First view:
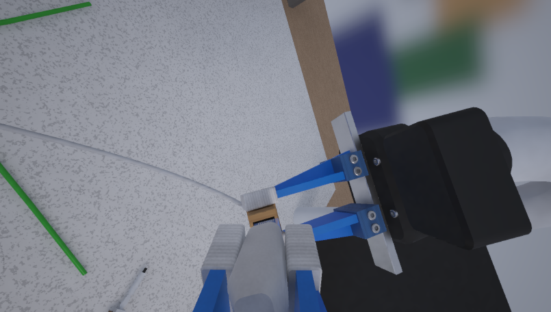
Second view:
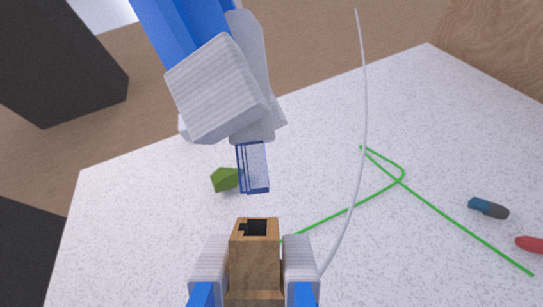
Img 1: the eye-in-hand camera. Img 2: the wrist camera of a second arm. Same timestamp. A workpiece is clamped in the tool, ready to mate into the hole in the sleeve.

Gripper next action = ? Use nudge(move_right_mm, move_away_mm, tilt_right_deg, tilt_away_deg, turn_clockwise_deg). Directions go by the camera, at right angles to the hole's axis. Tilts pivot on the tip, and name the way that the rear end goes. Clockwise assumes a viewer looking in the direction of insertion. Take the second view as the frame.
nudge(-1.1, 1.3, 6, -8, 0)
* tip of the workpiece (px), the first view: [267, 227]
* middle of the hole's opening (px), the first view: [265, 225]
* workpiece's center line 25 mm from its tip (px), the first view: [264, 251]
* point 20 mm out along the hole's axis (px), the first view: [266, 234]
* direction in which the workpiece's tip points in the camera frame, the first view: [0.01, 0.00, 1.00]
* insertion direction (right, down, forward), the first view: [-0.08, 0.15, 0.99]
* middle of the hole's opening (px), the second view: [256, 226]
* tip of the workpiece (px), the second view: [259, 190]
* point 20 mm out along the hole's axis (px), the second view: [255, 166]
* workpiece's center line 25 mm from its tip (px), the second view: [249, 111]
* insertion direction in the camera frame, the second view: [0.00, 0.99, 0.12]
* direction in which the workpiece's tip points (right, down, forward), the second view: [0.12, 0.99, -0.01]
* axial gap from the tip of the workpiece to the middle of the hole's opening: 12.4 mm
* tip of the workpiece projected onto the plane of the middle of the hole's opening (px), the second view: [259, 228]
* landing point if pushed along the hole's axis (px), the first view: [266, 223]

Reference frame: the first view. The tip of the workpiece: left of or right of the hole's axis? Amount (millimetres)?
0.9 mm right

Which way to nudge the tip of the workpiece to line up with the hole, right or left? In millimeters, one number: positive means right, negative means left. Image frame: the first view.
-0.9

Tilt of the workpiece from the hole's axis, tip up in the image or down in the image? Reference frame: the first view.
up

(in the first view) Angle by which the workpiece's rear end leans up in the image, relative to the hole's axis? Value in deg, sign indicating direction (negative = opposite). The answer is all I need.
-9
